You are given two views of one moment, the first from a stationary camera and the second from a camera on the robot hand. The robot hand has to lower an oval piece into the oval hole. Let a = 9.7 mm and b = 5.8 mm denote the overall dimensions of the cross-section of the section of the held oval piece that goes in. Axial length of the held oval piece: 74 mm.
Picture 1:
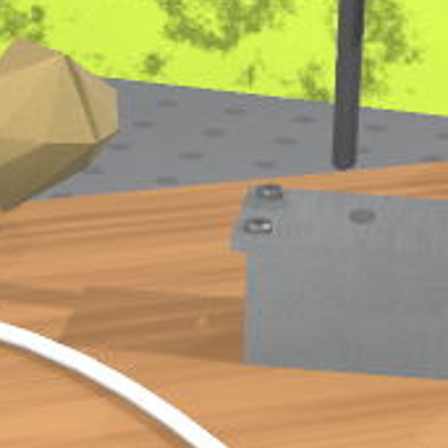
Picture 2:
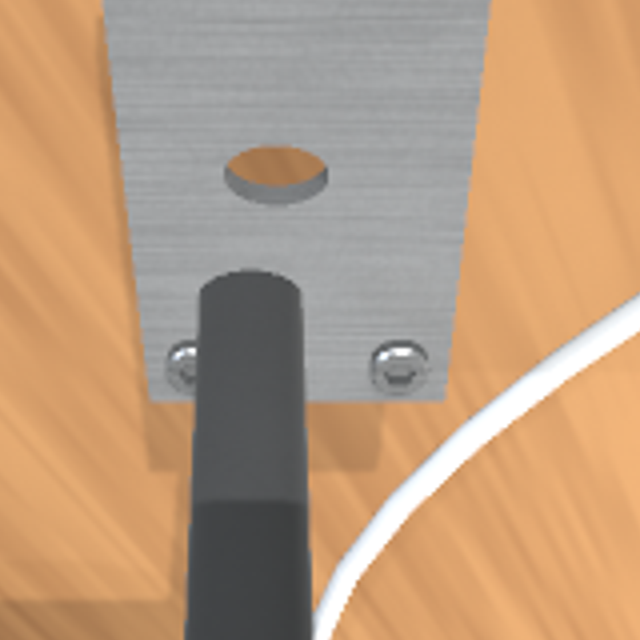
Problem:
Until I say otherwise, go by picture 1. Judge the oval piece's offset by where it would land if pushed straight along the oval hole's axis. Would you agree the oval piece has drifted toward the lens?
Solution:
No
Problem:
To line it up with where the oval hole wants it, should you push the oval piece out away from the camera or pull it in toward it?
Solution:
Pull in
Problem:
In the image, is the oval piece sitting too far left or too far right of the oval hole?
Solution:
Left
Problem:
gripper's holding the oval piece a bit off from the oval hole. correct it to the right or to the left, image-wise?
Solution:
to the right
